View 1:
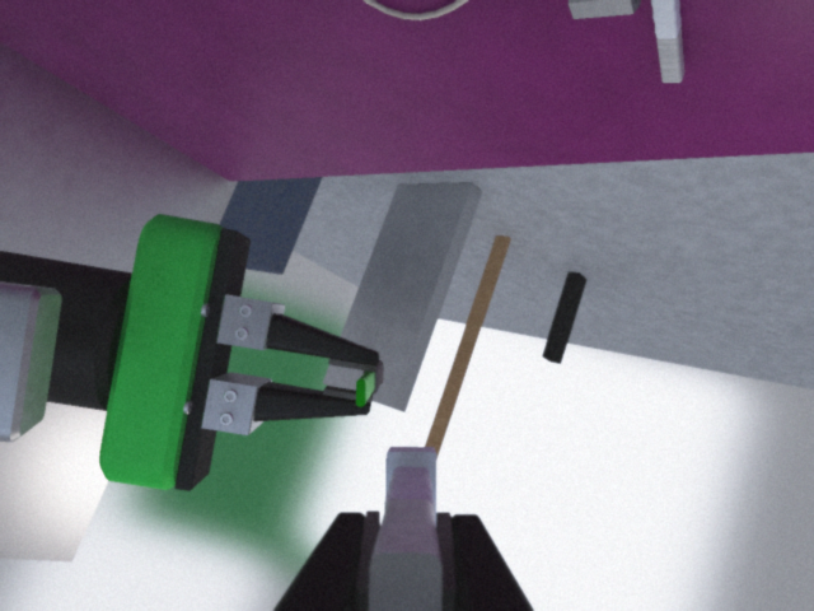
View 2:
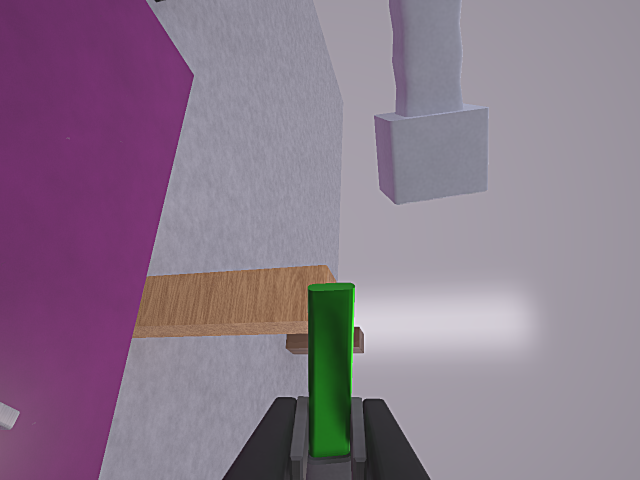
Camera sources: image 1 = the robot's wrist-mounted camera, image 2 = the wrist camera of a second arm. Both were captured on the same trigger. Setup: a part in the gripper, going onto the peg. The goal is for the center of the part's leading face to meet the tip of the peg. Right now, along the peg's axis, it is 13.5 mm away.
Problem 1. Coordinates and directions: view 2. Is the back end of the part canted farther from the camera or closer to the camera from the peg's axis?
Closer

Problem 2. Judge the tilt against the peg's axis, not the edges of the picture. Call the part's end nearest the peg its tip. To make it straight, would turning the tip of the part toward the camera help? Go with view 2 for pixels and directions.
Yes

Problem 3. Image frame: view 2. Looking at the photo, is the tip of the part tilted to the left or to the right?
To the right.

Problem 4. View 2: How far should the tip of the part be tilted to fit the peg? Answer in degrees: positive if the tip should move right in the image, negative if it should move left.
-7°

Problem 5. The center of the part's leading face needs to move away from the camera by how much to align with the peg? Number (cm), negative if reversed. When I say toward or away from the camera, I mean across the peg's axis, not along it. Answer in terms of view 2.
-2.25

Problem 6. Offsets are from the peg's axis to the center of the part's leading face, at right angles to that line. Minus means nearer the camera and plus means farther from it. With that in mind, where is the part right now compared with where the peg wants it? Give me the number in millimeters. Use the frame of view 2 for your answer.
+22.5 mm
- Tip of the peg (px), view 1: (360, 392)
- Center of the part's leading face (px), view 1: (411, 480)
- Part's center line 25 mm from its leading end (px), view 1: (410, 495)
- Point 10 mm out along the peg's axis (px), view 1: (357, 396)
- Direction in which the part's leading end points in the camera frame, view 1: [0.02, 0.15, 0.99]
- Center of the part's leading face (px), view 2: (430, 190)
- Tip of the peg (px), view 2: (331, 286)
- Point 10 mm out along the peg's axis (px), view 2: (332, 235)
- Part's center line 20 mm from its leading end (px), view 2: (427, 93)
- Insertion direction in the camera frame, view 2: [0.00, 0.94, 0.34]
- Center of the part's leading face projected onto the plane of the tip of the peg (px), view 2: (425, 249)
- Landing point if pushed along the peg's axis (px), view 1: (411, 468)

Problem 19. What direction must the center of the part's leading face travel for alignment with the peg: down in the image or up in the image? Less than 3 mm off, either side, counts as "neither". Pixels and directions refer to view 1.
Up
